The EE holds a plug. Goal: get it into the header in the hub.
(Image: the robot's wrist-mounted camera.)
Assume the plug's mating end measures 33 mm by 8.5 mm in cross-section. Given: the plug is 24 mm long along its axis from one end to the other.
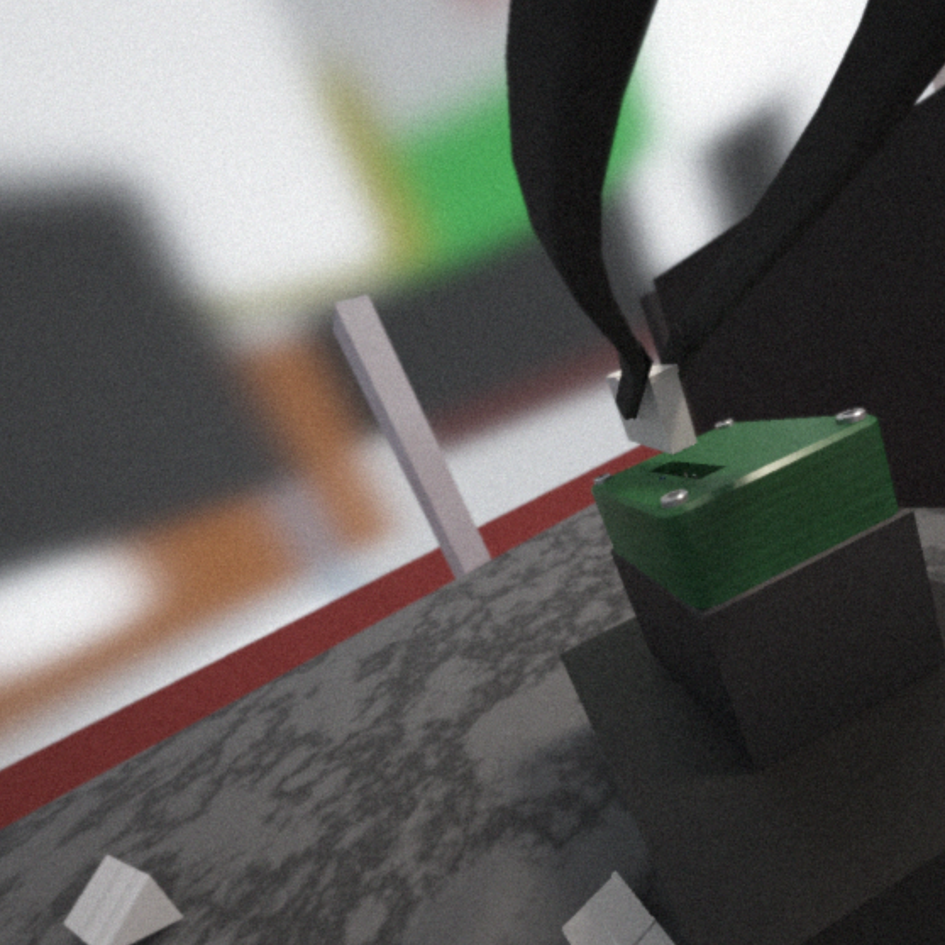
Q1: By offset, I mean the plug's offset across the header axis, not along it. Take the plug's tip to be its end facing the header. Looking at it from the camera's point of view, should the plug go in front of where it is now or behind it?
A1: front
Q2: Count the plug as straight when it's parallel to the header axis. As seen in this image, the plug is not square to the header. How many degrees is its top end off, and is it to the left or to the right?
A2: 2 degrees, to the right
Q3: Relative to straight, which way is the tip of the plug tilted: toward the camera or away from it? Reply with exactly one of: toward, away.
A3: away
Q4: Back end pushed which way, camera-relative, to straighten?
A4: Away from the camera.
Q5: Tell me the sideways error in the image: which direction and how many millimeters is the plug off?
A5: Left, 4.1 mm
